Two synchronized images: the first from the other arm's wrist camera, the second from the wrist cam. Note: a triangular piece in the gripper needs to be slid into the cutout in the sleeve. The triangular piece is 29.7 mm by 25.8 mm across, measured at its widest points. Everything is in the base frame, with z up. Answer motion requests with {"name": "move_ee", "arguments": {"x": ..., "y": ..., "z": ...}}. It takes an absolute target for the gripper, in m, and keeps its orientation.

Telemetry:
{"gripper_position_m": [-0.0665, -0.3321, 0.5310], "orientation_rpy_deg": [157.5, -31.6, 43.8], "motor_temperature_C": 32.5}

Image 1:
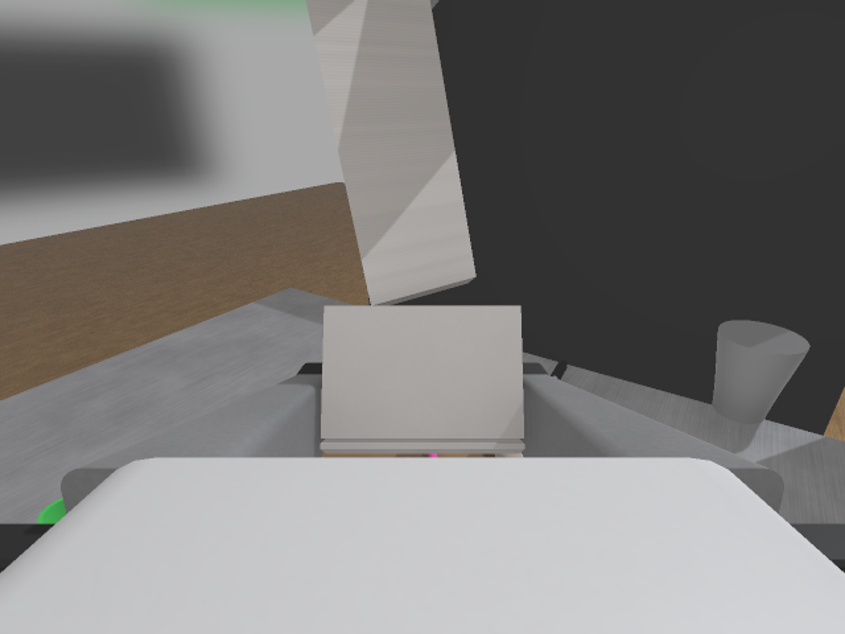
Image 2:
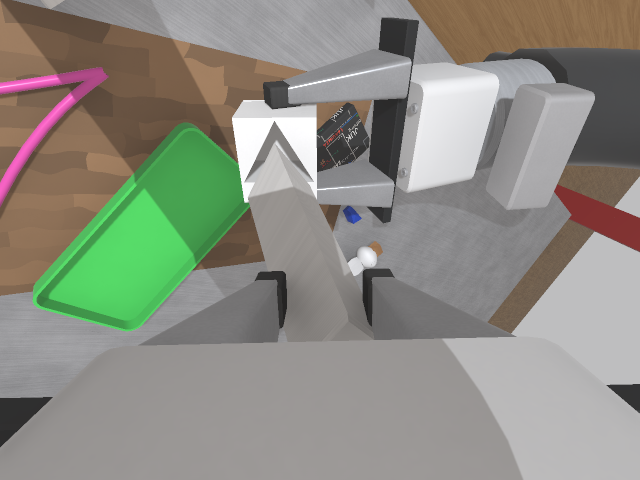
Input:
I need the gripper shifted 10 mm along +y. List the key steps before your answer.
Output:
Now at [-0.0665, -0.3321, 0.5310]
Move by [0.0000, 0.0100, 0.0000]
x: -0.0665 + 0.0000 = -0.0665
y: -0.3321 + 0.0100 = -0.3221
z: 0.5310 + 0.0000 = 0.5310
Answer: {"name": "move_ee", "arguments": {"x": -0.0665, "y": -0.3221, "z": 0.5310}}
